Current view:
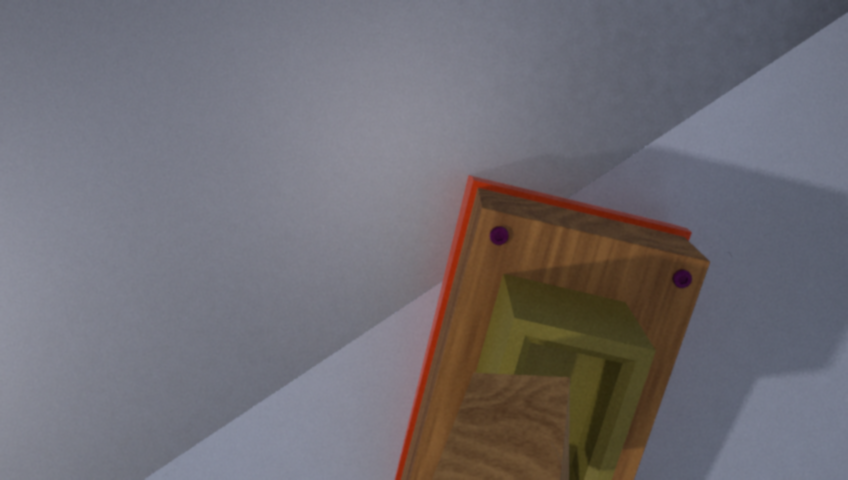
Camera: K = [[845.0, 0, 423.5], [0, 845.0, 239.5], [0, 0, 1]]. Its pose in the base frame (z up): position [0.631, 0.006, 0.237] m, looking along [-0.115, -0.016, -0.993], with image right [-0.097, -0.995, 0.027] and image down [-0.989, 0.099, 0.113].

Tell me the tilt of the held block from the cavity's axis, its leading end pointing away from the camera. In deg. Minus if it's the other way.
5
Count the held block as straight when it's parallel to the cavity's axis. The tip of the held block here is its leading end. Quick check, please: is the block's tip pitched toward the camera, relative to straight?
No
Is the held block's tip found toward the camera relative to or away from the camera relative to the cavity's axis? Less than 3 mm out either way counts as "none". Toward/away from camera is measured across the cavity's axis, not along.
Toward
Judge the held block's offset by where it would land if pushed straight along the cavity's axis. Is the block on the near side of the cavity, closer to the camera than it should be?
Yes
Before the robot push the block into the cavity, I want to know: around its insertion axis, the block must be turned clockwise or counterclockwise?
Clockwise
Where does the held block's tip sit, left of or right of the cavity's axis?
Left
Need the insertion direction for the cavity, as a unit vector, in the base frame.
[0.16, -0.05, -0.99]
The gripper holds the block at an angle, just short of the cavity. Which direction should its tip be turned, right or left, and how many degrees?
Left, 10 degrees
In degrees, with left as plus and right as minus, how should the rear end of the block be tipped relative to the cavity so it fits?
-10°
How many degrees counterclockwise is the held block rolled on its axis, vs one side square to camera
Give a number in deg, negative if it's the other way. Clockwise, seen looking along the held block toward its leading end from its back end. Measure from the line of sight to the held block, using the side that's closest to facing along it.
10
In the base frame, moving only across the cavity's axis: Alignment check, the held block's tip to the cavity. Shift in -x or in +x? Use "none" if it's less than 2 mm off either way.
-x
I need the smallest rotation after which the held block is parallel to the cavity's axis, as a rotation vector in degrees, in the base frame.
[10, -4, 2]
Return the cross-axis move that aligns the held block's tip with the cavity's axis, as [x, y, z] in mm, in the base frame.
[-2.7, -8.7, 0.1]
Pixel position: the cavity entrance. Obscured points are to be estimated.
[557, 423]
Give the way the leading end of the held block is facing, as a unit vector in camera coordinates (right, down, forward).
[0.20, -0.22, 0.95]
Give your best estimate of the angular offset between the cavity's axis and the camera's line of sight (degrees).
29°
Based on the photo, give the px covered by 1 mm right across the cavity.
4.7
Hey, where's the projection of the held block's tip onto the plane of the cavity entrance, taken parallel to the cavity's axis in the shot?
[515, 415]
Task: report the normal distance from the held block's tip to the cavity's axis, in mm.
9.1 mm
